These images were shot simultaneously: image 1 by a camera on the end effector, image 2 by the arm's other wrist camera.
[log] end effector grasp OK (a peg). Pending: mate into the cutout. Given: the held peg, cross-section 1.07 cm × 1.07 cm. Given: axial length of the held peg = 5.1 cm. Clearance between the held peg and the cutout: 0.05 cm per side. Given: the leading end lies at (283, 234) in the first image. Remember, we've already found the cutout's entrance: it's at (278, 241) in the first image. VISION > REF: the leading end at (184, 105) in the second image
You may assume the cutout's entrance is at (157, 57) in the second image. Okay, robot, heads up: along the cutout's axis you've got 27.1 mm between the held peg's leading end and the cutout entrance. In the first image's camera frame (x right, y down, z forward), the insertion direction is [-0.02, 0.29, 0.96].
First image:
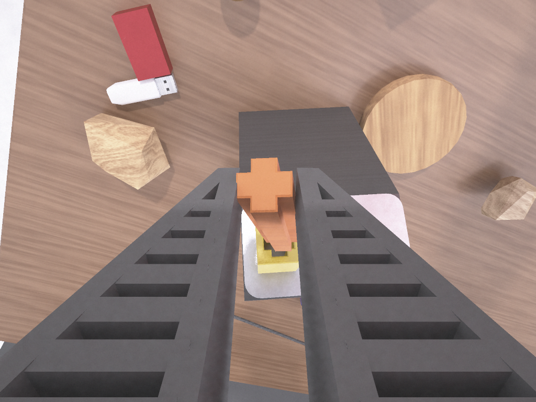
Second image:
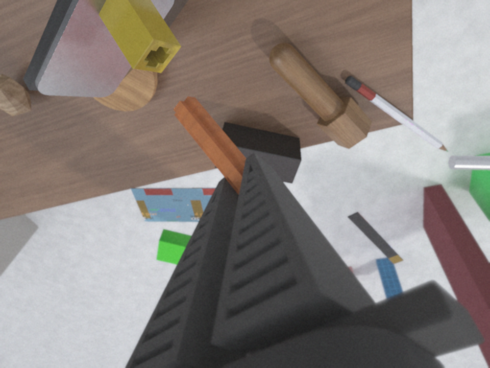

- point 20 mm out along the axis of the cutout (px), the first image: (281, 230)
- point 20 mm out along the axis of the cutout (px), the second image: (180, 93)
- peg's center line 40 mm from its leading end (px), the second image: (241, 174)
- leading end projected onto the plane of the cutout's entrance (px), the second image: (152, 57)
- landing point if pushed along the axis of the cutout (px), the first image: (279, 248)
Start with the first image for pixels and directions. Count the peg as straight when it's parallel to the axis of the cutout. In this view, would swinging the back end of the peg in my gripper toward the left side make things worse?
Yes
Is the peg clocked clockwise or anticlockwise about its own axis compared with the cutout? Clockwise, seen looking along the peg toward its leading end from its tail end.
clockwise
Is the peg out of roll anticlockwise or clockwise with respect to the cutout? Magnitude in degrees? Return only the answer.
clockwise, 4°
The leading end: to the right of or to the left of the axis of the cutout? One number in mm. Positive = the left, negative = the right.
-0.2
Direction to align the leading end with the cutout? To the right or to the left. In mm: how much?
left, 0.2 mm
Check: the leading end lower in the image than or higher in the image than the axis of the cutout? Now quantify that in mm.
lower, 3.0 mm
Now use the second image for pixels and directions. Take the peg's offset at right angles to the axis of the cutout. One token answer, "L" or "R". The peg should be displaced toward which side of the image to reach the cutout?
R
